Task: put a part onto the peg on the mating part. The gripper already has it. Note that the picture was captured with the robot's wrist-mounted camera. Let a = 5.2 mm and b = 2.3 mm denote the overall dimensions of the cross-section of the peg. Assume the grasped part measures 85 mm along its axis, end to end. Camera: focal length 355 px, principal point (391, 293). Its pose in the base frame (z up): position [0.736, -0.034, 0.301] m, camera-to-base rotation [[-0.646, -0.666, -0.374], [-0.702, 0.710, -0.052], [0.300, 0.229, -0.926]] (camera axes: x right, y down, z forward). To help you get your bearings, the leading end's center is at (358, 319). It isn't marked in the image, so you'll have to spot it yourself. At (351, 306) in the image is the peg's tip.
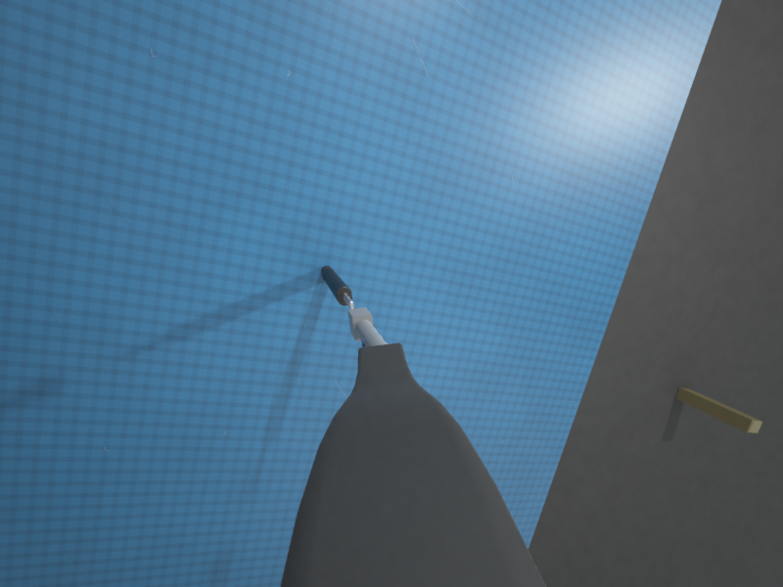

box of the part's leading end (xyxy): [347, 306, 368, 333]
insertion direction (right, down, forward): [-0.30, -0.23, 0.93]
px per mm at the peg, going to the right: 1.7
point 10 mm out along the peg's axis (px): (355, 310)
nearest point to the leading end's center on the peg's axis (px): (361, 319)
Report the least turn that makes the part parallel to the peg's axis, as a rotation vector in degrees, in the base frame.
[0, 0, 0]
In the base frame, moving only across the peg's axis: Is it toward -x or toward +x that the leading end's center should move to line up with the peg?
-x
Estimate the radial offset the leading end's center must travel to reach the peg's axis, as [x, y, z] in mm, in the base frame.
[-1.2, -1.6, 0.0]
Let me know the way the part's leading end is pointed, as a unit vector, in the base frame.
[0.00, -0.01, -1.00]
